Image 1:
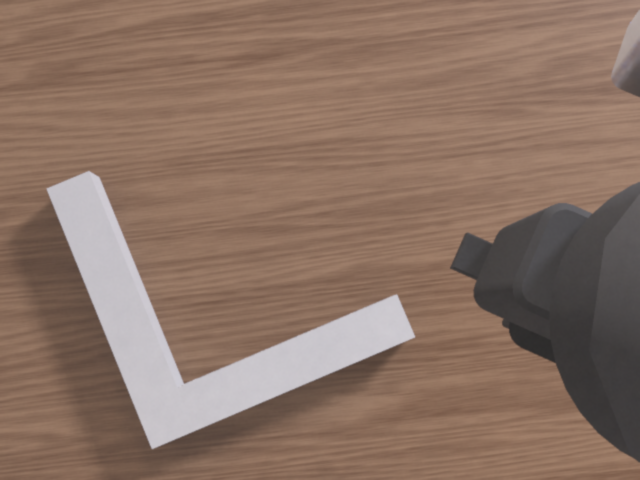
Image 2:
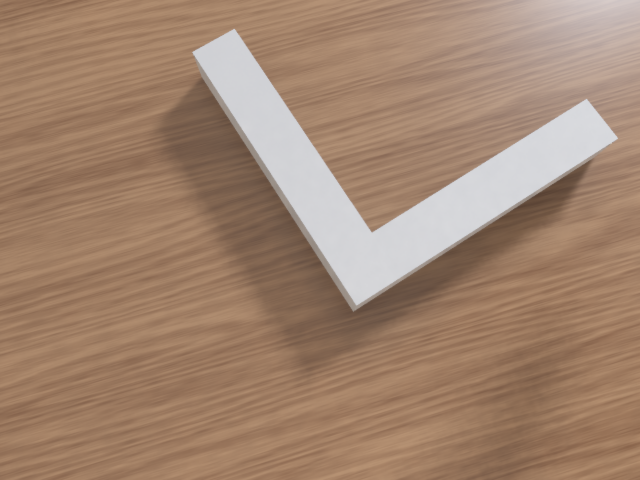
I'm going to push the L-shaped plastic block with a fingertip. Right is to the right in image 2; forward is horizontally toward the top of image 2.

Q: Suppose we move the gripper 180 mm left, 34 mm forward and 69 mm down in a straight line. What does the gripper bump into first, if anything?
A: Nothing
